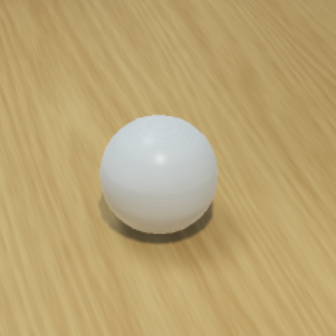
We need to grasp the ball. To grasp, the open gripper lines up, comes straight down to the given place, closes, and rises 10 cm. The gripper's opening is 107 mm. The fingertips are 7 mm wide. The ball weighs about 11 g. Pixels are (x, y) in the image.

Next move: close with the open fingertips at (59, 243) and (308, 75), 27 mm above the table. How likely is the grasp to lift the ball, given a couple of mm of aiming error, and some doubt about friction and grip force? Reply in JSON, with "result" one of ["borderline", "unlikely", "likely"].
{"result": "unlikely"}
